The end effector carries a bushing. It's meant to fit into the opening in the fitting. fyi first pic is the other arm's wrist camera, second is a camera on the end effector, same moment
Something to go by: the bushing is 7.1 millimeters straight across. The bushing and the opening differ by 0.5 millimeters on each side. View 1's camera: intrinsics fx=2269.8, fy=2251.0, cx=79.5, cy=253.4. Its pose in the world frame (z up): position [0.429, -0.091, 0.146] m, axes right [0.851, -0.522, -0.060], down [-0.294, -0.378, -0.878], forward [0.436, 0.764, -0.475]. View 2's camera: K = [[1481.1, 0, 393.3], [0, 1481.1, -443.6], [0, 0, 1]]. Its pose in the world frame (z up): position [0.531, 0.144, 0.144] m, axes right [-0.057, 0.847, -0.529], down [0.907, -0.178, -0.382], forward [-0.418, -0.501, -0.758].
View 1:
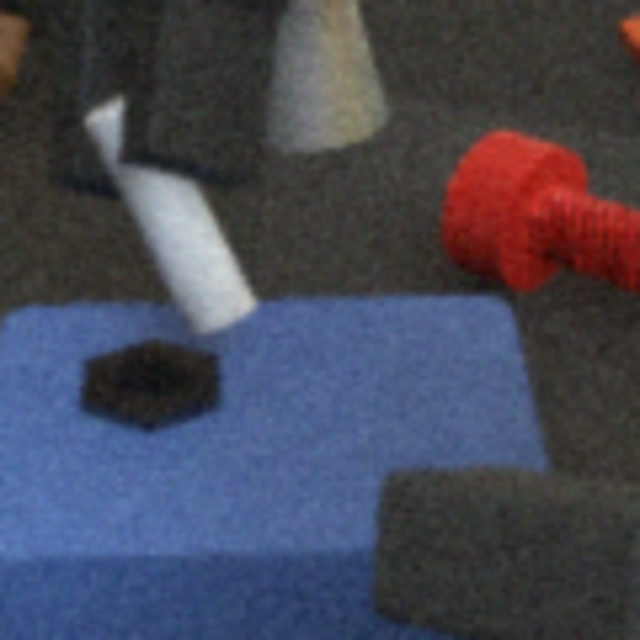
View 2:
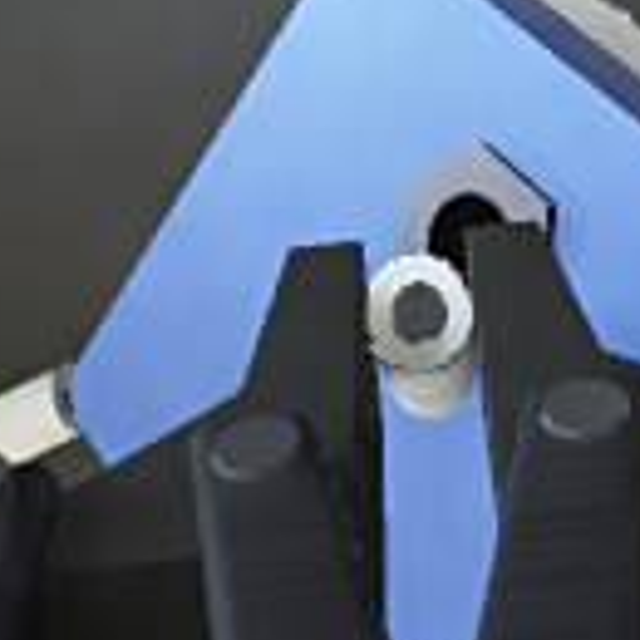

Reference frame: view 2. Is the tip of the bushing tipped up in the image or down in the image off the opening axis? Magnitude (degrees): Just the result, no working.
9° down
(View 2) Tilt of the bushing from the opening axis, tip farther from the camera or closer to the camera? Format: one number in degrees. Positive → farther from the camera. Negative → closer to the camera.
+29
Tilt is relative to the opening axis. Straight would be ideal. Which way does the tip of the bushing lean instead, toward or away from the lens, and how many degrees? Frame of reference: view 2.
Away from the lens, 29°
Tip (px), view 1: (224, 318)
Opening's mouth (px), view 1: (150, 377)
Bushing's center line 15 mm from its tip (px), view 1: (158, 189)
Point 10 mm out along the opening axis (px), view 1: (145, 292)
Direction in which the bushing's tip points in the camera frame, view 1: [0.45, 0.88, 0.14]
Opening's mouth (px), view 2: (468, 244)
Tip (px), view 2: (431, 366)
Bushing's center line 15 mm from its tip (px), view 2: (424, 336)
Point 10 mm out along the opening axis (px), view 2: (405, 241)
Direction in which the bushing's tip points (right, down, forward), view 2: [0.05, 0.58, 0.81]
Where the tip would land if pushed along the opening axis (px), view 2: (458, 364)
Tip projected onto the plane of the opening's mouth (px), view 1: (225, 353)
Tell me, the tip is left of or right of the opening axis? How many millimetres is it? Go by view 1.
8 mm right
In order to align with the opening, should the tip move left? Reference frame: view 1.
Yes
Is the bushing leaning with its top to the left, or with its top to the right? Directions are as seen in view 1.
Top to the left
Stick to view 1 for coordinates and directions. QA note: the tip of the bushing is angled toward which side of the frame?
Right
